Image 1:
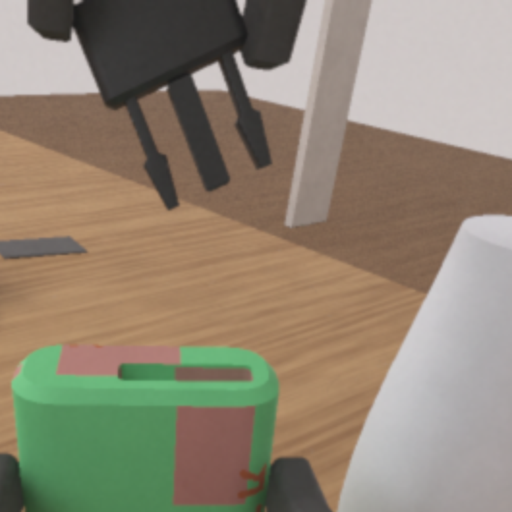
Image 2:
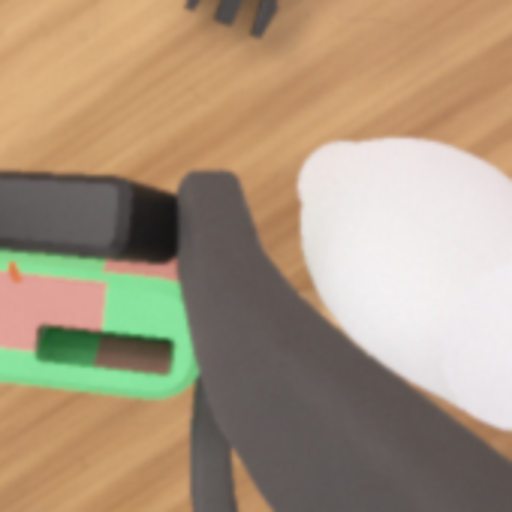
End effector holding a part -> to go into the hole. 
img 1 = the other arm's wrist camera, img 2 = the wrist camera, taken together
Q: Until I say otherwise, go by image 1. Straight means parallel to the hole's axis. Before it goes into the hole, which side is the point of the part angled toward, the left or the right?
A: It's angled toward the right.
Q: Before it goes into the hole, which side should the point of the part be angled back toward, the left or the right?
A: It should be angled back toward the left.
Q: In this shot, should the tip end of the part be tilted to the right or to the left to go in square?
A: It should be tilted to the left.
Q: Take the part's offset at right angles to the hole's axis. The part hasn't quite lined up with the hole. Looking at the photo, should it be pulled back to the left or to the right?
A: It should be pulled back to the left.
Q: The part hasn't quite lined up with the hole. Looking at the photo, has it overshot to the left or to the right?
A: It has overshot to the right.
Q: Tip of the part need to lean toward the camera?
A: No
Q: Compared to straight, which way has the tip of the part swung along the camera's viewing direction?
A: Toward the camera
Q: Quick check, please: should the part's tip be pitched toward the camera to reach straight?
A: No
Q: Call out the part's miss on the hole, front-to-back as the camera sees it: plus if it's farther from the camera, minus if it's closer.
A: +23 mm
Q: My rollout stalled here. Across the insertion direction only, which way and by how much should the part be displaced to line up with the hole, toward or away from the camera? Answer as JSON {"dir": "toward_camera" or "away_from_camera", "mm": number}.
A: {"dir": "toward_camera", "mm": 23}
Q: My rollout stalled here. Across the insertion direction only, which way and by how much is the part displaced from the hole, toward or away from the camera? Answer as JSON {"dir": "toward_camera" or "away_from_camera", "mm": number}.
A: {"dir": "away_from_camera", "mm": 23}
